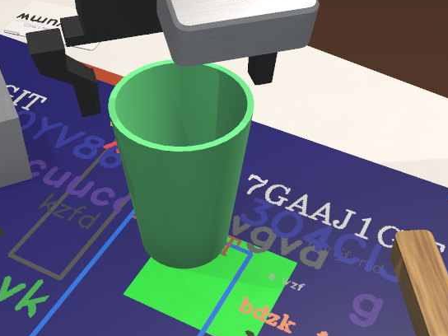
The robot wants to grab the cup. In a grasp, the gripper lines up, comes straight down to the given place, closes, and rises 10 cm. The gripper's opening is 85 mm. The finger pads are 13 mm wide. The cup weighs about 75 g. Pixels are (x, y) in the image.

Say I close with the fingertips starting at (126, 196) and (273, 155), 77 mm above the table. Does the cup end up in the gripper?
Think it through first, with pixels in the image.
Way in: clear.
The fingers overlap it by 31 mm from their tips.
They meet a corner or a slope.
That's too steep for friction to hold.
Answer: No
